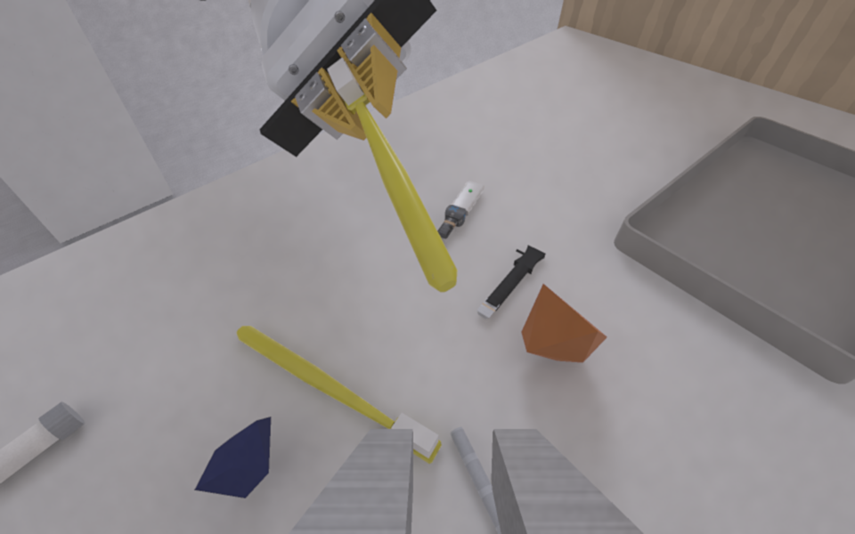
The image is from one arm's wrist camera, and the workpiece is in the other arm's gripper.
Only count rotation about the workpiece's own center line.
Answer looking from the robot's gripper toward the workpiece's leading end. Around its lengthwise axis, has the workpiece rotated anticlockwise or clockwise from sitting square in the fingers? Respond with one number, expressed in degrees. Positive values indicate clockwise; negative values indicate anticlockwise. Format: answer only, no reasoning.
-10
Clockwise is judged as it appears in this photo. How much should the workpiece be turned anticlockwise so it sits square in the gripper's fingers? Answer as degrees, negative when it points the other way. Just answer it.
+10
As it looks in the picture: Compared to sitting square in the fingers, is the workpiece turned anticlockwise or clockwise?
clockwise
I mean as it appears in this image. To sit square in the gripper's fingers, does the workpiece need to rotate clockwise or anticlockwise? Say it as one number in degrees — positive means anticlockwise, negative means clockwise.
+10
